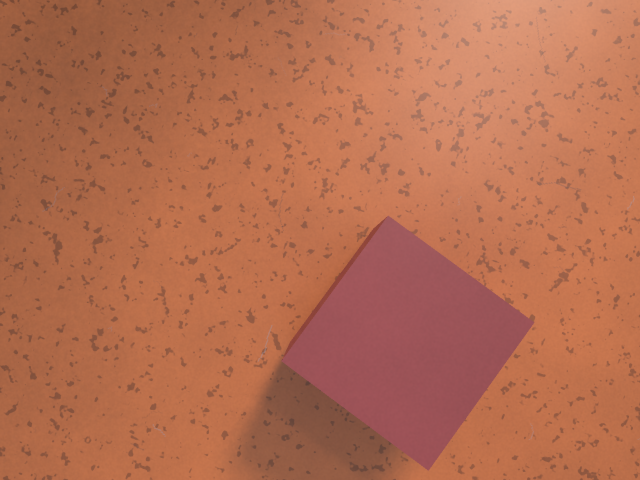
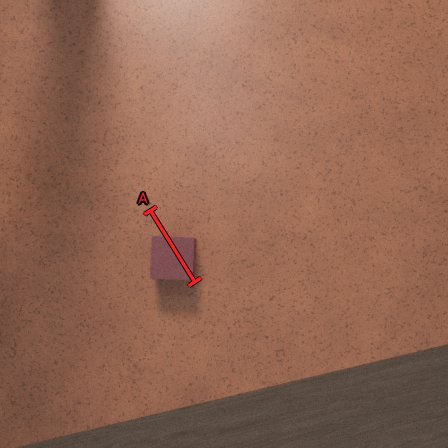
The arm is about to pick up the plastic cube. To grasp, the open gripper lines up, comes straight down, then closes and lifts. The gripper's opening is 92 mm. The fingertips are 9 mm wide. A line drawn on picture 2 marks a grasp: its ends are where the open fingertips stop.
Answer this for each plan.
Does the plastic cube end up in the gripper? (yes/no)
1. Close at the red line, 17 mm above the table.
yes
